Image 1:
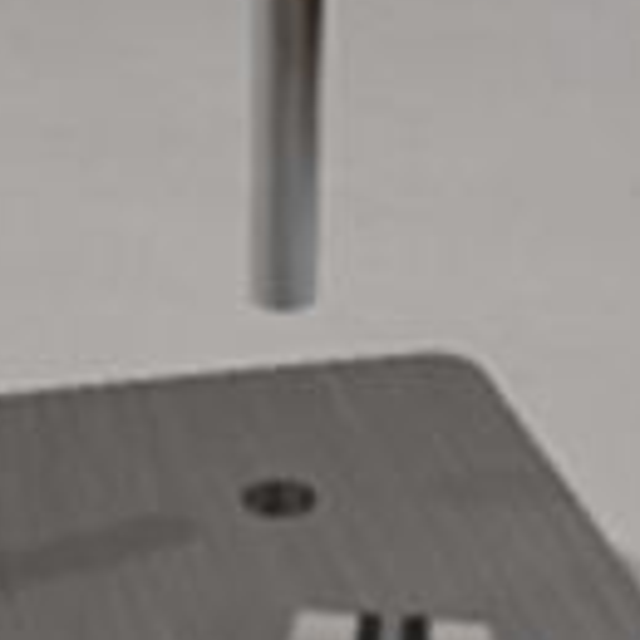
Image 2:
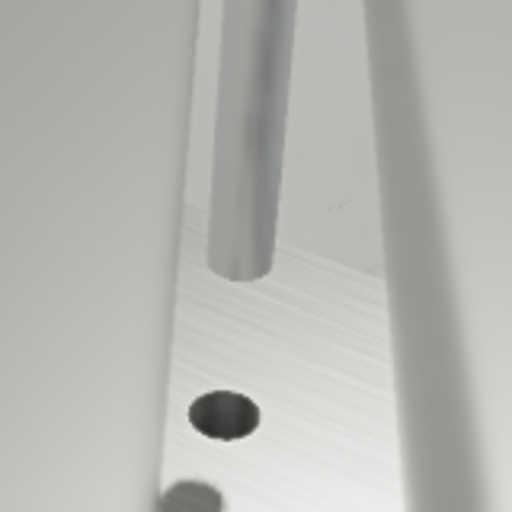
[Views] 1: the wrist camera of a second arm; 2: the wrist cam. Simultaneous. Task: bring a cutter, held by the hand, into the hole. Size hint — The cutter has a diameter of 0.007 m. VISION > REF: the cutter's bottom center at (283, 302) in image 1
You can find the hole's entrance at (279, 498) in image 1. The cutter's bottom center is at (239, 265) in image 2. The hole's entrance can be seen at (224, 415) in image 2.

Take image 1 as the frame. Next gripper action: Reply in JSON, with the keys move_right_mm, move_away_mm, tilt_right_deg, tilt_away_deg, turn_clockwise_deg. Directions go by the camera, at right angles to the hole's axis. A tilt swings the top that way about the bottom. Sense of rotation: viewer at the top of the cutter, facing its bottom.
{"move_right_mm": -0.1, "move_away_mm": 0.4, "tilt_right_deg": 0, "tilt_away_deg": 0, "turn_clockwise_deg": 0}
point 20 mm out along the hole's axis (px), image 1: (282, 330)
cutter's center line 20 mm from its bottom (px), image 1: (286, 117)
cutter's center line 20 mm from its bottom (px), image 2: (251, 111)
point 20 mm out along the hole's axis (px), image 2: (234, 286)
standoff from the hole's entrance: 23 mm
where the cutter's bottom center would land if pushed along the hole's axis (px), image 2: (227, 416)
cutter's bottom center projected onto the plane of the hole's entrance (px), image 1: (280, 500)
